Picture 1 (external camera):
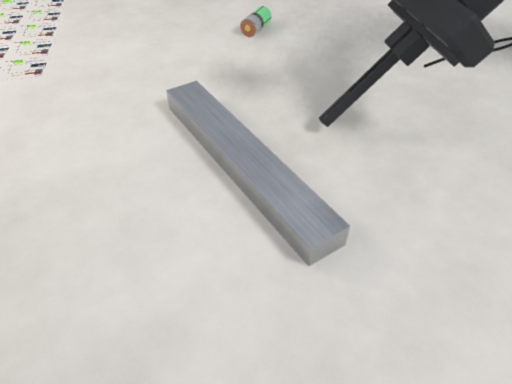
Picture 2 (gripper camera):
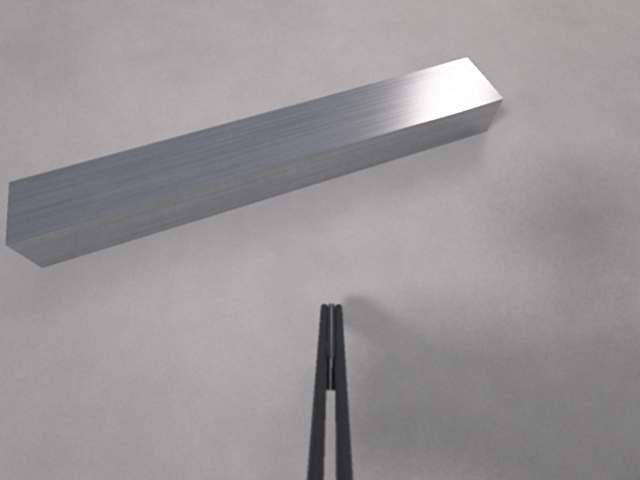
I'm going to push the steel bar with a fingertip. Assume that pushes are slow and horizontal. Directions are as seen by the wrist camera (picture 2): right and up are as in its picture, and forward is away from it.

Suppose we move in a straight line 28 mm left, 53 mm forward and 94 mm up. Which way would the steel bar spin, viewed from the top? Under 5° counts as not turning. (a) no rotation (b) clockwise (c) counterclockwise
c

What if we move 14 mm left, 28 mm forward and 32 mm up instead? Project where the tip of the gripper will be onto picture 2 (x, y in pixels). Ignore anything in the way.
(299, 237)

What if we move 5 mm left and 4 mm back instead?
(318, 319)
